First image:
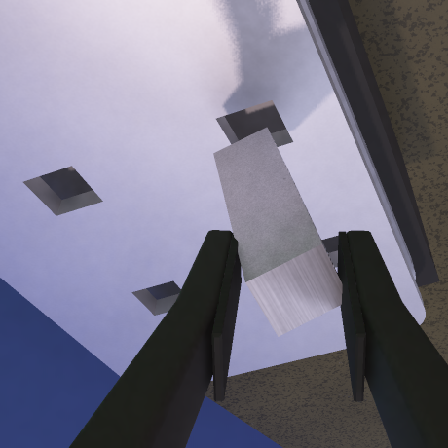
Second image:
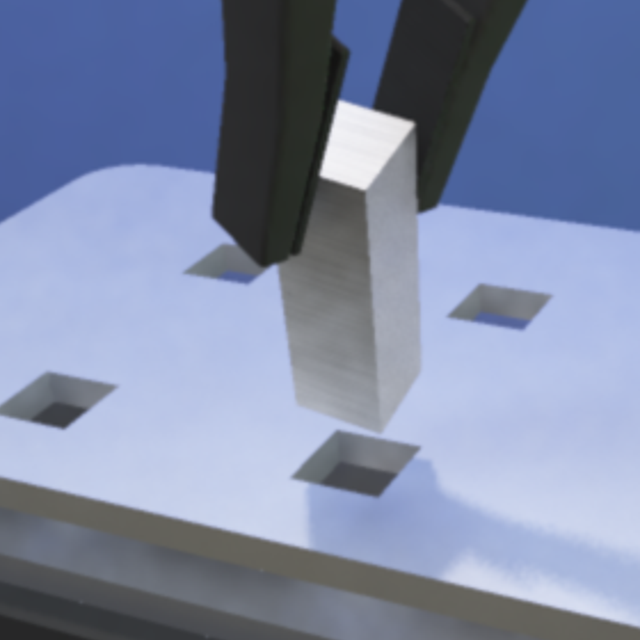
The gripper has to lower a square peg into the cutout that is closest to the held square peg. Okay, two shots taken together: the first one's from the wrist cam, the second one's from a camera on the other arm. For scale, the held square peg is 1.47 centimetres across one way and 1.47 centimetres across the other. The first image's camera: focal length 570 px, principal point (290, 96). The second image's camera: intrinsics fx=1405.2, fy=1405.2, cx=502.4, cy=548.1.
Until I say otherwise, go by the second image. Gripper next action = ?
Tilt the square peg's rear end 18° to the far side, pivoting on its tip. Shift the square peg 1.7 mm left and 1.0 mm to the far side. Then guide it straight in.

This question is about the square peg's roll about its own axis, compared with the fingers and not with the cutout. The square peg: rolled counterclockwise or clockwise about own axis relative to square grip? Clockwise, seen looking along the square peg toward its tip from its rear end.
Counterclockwise
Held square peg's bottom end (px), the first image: (252, 162)
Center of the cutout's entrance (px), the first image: (255, 130)
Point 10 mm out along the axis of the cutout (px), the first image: (255, 156)
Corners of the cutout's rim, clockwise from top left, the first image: (215, 118), (272, 100), (293, 142), (240, 158)
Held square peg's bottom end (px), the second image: (359, 387)
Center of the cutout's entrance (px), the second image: (356, 462)
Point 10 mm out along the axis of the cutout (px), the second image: (350, 409)
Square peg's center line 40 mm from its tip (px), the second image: (343, 184)
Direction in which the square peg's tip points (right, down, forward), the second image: [-0.03, 0.59, 0.81]
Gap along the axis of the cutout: 14.3 mm
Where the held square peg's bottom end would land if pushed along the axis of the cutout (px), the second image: (367, 464)
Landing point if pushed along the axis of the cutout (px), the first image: (252, 125)
